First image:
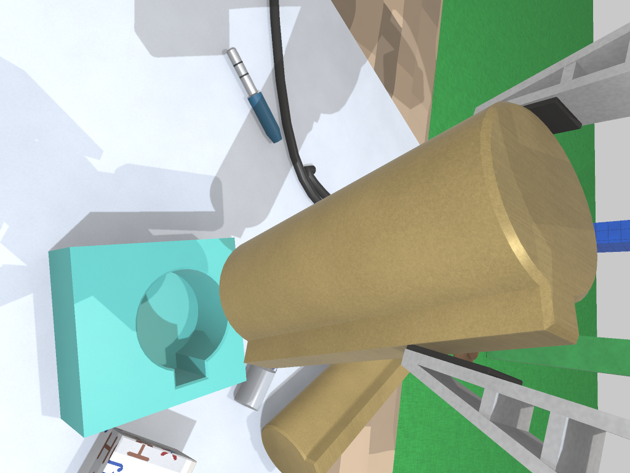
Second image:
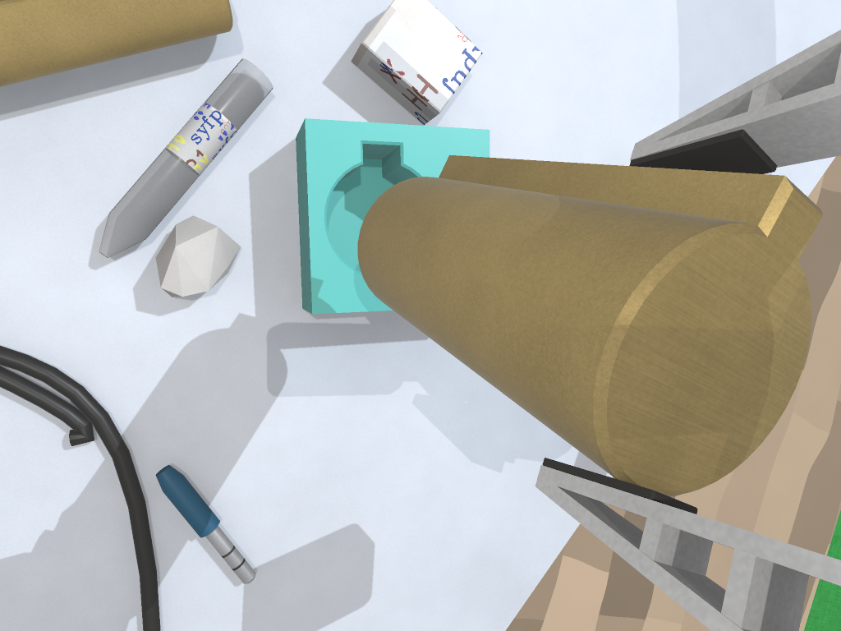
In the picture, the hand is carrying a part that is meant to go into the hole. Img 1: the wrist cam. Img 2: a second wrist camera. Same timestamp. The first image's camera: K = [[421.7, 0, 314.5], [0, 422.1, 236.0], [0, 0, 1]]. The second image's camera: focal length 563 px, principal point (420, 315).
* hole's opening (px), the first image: (187, 318)
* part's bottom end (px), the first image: (268, 291)
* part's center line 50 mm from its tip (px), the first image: (358, 260)
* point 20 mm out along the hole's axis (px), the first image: (209, 321)
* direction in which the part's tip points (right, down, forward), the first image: [-0.60, 0.28, 0.75]
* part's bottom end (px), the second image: (421, 246)
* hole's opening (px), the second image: (384, 219)
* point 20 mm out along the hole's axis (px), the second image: (398, 215)
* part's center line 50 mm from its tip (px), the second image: (510, 284)
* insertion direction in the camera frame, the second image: [-0.31, -0.08, 0.95]
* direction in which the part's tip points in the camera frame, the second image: [-0.40, -0.28, 0.88]
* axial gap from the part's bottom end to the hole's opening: 57.5 mm
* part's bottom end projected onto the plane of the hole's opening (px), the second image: (375, 252)
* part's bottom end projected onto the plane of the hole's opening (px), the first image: (192, 289)

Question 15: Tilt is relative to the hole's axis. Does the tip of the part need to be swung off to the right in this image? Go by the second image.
Yes.

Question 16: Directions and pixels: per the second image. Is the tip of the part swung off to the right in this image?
No.

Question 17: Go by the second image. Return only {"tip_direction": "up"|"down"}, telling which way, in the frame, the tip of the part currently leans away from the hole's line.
{"tip_direction": "up"}

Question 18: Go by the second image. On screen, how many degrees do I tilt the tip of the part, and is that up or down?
11.9°, down

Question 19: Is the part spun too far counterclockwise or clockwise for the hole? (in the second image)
Clockwise

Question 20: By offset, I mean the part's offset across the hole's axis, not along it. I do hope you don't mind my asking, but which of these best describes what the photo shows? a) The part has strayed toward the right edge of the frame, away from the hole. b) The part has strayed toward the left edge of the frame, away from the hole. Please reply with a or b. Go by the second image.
b

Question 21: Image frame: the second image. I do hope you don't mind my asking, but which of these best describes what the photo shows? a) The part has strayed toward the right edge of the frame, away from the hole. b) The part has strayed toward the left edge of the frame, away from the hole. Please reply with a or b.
b

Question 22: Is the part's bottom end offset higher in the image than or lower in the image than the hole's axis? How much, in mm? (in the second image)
lower, 12.9 mm

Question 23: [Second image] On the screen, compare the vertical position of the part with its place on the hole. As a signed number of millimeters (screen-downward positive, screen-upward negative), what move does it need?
-12.9 mm

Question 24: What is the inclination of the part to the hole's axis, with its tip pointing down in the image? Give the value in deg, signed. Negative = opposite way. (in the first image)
10.5

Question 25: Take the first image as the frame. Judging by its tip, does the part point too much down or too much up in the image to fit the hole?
down
